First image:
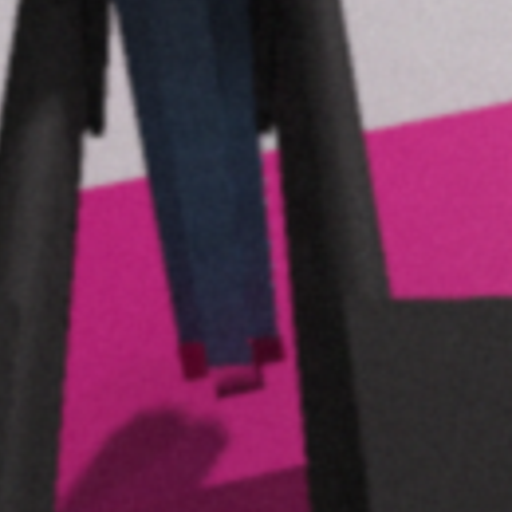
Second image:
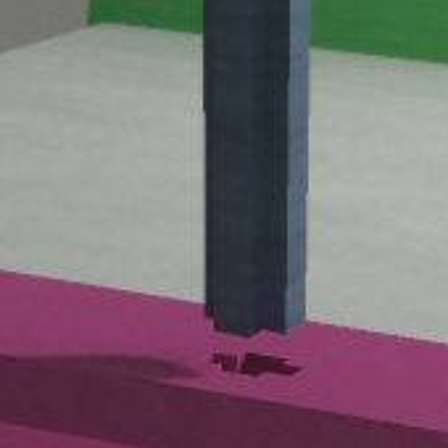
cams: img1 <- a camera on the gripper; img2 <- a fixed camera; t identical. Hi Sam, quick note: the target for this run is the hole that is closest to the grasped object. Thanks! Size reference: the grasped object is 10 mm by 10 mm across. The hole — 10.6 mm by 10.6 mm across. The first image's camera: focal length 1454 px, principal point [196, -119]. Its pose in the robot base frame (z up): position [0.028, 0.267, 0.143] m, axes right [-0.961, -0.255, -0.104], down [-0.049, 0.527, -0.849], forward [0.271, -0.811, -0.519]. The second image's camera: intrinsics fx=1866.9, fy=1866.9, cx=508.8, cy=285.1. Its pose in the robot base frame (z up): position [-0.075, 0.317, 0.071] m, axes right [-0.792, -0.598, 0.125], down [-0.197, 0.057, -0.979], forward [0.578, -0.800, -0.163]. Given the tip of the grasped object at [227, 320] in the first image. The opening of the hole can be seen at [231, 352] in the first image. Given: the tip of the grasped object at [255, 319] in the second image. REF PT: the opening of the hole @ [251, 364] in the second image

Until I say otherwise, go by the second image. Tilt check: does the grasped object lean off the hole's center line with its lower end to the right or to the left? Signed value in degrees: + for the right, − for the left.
5.2

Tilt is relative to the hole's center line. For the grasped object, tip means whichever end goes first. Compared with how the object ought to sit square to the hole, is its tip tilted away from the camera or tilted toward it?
Away from the camera

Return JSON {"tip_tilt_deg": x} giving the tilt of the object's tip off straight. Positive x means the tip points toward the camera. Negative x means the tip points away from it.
{"tip_tilt_deg": -11.4}

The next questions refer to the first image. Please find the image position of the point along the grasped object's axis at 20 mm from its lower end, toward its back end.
[211, 206]

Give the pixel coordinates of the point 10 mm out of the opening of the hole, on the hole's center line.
[222, 282]

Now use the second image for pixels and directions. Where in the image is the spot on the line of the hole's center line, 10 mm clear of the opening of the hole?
[260, 273]

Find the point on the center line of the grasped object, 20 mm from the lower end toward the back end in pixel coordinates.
[256, 141]

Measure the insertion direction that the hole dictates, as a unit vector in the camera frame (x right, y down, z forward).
[-0.12, 0.98, 0.16]

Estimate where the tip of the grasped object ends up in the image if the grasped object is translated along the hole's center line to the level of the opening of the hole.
[250, 364]

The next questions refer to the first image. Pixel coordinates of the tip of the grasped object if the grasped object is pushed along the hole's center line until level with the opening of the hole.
[232, 354]
